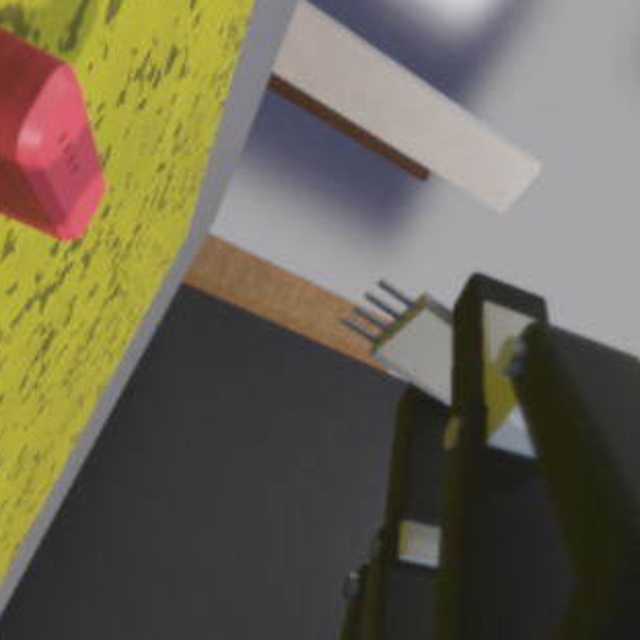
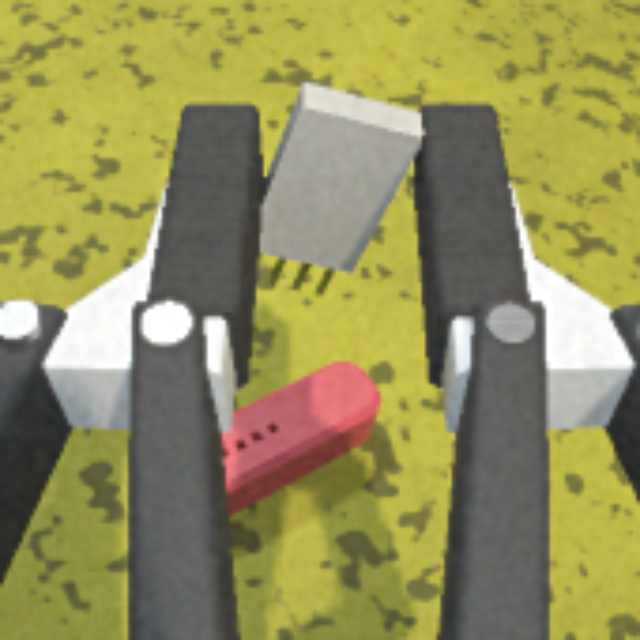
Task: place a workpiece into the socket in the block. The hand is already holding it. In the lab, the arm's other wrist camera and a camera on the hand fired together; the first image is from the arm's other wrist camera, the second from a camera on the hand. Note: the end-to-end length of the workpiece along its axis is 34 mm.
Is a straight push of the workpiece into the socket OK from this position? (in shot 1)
Not yet. Tilt the workpiece's back end 7.5° toward the top of the picture and 6.4° nearer to the camera, pivoting on its tip. Twist it 35.6° anticlockwise, as seen from its back end. Move the workpiece 0.5 mm toward the top of the picture and 1.8 mm nearer to the camera. Then slide it straight in.
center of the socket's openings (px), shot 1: (70, 155)
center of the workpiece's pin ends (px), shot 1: (359, 300)
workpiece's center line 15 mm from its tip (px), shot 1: (427, 345)
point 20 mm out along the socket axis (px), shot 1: (218, 227)
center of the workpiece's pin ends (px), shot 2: (283, 285)
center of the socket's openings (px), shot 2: (248, 440)
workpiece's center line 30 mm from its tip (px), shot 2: (354, 131)
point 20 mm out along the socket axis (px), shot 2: (258, 381)
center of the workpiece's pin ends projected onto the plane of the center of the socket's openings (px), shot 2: (257, 435)
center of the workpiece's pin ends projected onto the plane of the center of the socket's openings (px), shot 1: (72, 160)
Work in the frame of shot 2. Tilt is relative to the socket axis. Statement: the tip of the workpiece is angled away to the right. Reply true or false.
false
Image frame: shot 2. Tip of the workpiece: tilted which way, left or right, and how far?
9.8° to the left
